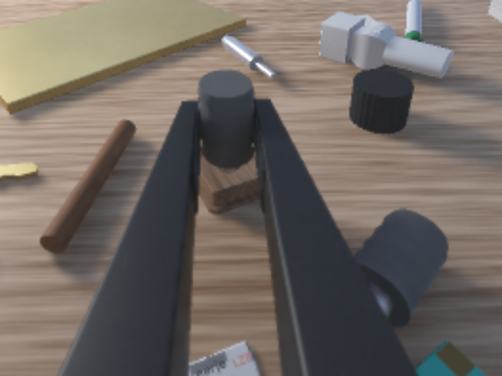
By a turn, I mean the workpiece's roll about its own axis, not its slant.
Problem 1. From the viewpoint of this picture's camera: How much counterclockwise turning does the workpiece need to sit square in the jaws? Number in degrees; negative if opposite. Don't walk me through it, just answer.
-24
